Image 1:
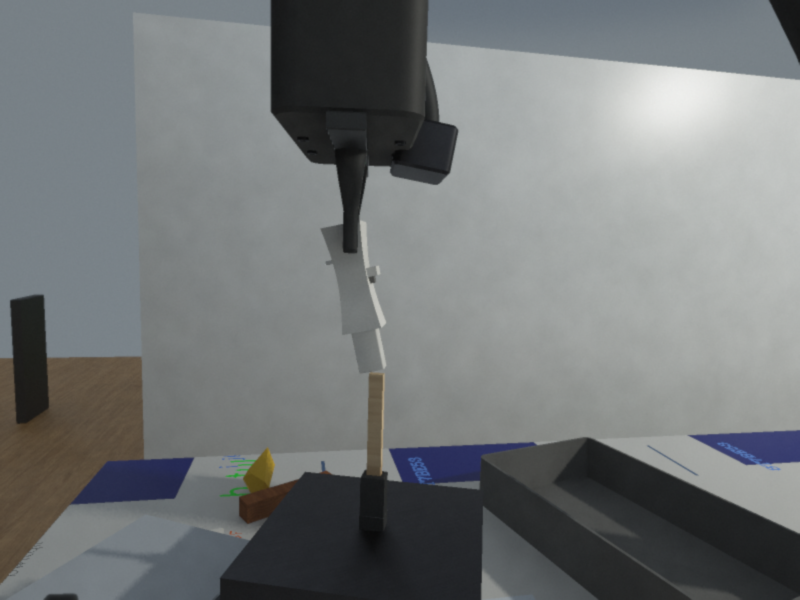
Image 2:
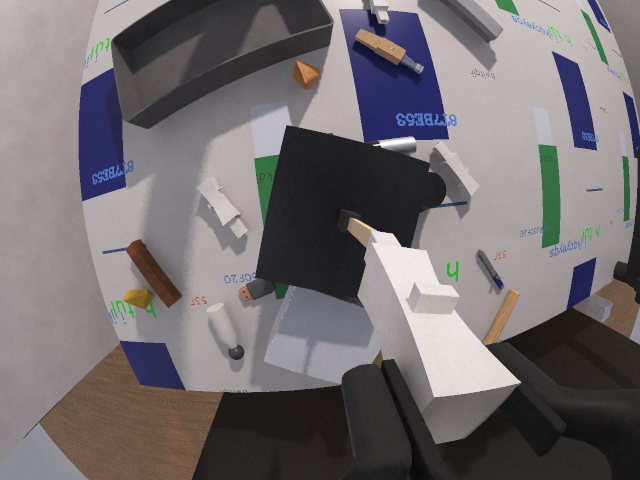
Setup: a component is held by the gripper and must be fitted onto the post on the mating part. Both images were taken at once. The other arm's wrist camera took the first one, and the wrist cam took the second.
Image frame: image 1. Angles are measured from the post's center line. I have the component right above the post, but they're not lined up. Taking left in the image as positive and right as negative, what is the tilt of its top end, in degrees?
13°
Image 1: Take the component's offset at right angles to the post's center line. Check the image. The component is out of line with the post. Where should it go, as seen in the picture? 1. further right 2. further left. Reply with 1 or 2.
1
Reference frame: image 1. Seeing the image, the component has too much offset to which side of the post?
The left
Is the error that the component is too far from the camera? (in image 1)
No
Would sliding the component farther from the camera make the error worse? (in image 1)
No
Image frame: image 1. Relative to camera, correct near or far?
Far
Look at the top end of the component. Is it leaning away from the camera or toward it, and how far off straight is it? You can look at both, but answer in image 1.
Away from the camera, 2 degrees
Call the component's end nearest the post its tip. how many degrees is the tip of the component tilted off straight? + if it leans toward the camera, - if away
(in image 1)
+2°
